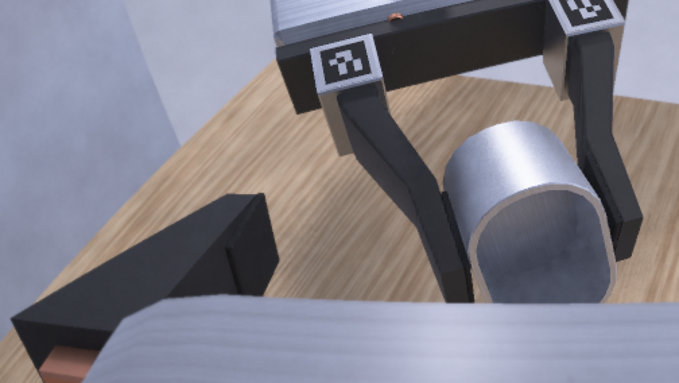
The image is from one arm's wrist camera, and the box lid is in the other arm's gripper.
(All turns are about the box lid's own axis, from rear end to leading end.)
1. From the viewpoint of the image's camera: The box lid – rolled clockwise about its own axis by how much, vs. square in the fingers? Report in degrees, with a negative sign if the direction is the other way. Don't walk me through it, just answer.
-7
